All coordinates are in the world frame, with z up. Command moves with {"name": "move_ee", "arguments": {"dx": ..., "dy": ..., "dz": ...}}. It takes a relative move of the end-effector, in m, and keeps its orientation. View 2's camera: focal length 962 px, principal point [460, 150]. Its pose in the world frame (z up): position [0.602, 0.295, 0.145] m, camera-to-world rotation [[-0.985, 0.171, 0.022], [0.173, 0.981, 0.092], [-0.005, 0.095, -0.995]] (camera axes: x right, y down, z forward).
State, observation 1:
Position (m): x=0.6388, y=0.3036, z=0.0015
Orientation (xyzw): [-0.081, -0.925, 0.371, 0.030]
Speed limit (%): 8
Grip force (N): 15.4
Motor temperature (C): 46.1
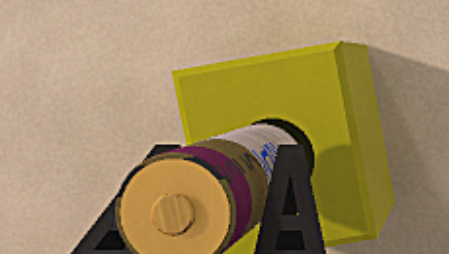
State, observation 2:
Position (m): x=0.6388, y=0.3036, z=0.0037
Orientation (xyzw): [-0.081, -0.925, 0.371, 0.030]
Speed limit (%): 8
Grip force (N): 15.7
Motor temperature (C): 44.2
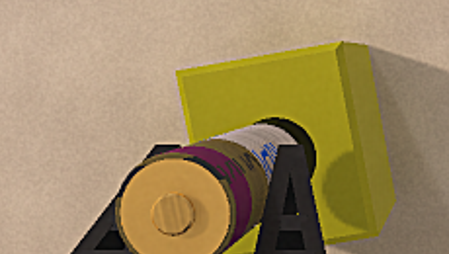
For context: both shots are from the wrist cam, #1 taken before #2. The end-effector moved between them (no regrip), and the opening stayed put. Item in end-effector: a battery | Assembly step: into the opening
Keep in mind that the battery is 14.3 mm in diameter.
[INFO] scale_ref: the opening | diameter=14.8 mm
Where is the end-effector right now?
x=0.6388, y=0.3036, z=0.0037
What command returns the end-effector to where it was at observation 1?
{"name": "move_ee", "arguments": {"dx": 0.0000, "dy": 0.0000, "dz": -0.0022}}
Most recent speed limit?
8%
